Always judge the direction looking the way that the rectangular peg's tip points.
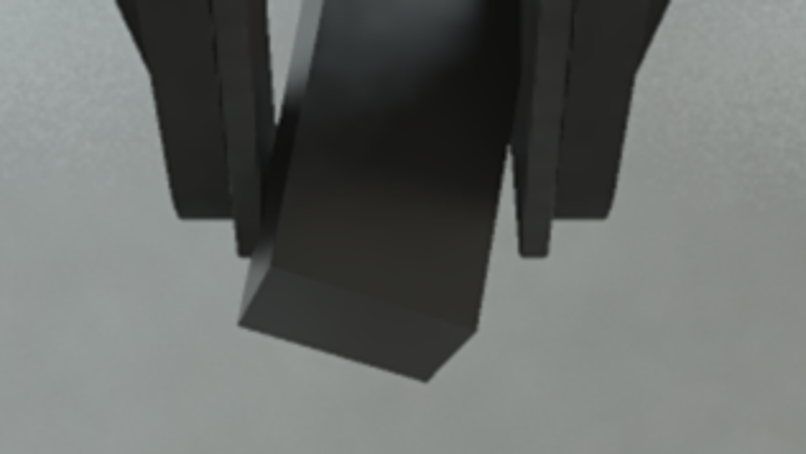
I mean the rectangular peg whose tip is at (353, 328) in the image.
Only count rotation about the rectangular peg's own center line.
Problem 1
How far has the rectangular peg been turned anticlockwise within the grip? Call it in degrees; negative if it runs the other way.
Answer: 18

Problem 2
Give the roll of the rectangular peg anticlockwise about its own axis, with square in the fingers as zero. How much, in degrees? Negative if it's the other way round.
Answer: 18
